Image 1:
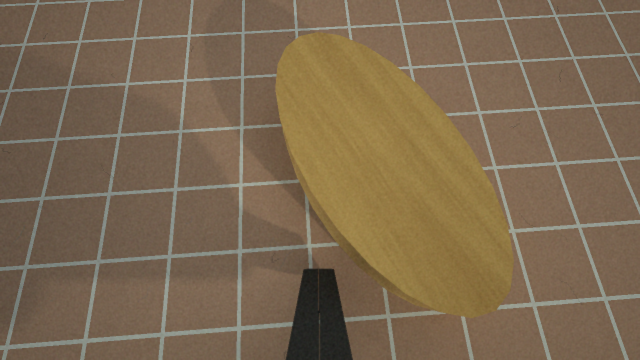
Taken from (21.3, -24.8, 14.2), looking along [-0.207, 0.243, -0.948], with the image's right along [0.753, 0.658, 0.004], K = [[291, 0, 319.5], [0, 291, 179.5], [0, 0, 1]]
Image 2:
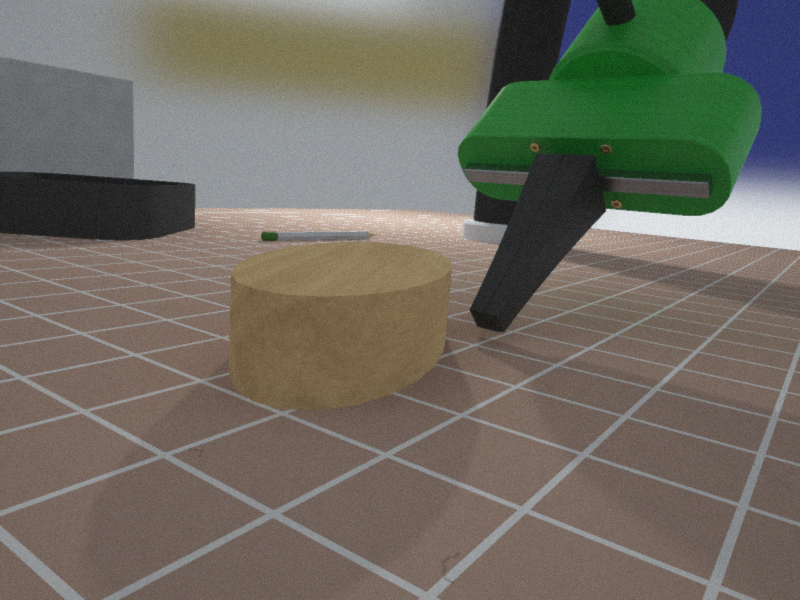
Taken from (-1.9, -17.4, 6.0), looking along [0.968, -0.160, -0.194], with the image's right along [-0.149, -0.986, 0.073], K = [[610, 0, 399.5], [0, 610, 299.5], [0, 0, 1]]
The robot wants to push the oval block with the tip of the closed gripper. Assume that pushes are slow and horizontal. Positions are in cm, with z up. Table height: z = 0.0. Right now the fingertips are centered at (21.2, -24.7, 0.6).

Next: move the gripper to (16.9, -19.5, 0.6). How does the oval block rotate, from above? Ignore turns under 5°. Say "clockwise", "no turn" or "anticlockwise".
clockwise

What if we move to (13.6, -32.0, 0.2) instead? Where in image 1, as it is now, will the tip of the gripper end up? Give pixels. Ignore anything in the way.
(84, 286)
